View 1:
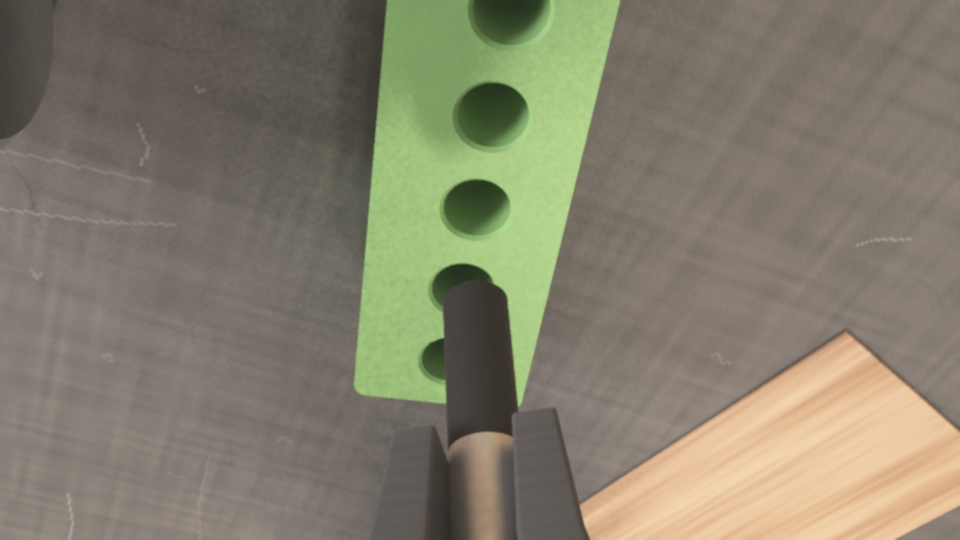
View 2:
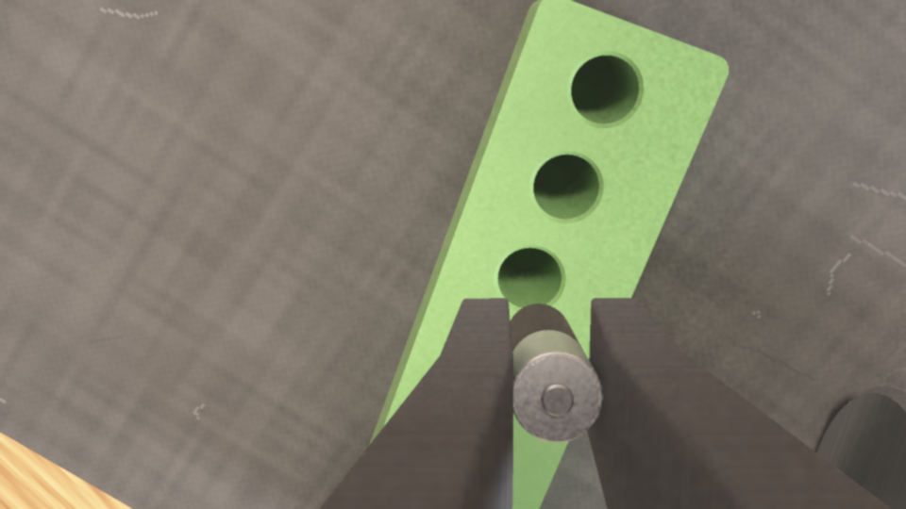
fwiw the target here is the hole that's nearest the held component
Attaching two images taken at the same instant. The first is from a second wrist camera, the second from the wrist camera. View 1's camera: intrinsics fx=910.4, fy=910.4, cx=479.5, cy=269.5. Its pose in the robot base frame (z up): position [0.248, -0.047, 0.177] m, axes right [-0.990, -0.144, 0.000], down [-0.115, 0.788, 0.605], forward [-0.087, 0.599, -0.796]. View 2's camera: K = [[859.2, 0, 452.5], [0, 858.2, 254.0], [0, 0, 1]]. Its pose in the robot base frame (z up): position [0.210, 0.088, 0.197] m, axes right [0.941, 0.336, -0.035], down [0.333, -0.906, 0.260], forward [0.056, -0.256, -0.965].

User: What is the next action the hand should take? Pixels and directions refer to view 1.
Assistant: Tilt the held component's back end 3° left and 11° towards the camera, pivoting on its tip. Shift the held component 1.1 mm away from the camera. Then slide it straight in.
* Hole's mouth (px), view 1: (477, 210)
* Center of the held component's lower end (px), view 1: (475, 300)
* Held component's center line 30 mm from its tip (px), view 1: (486, 465)
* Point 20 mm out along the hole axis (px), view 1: (476, 275)
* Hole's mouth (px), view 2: (529, 279)
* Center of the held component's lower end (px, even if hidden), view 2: (538, 334)
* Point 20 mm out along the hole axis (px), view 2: (535, 312)
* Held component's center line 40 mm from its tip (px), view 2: (554, 390)
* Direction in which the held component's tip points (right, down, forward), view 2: [0.05, -0.07, 1.00]
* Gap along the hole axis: 27.9 mm
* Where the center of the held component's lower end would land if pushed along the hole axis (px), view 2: (529, 284)
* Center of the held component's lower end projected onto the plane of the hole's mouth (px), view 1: (475, 205)
